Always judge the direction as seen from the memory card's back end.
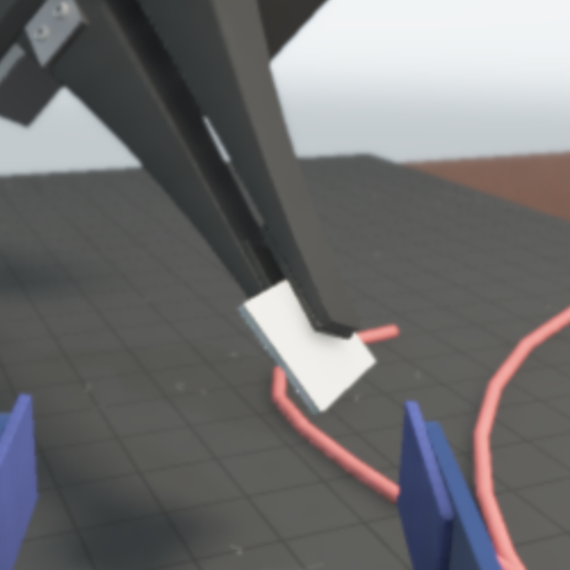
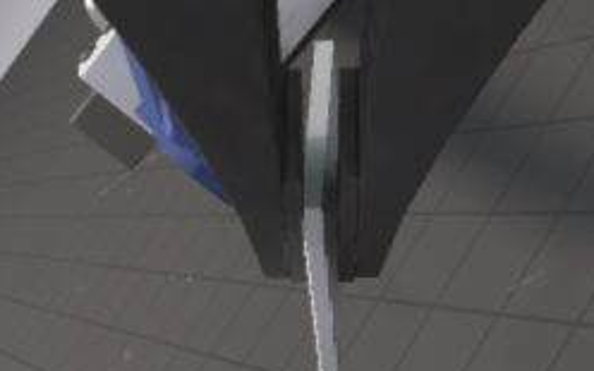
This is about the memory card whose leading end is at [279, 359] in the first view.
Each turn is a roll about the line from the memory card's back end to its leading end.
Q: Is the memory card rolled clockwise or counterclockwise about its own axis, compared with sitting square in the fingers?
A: counterclockwise
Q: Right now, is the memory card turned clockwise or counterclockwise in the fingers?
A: counterclockwise
